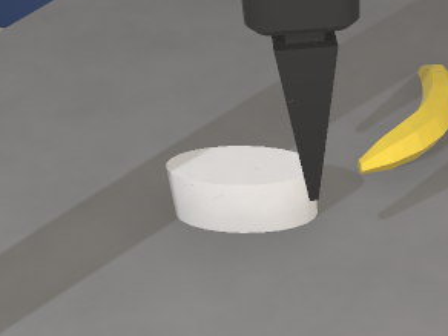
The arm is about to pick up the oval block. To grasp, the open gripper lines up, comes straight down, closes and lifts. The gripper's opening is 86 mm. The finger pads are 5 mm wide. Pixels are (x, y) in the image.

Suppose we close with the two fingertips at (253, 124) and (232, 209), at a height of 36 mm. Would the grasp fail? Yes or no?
No
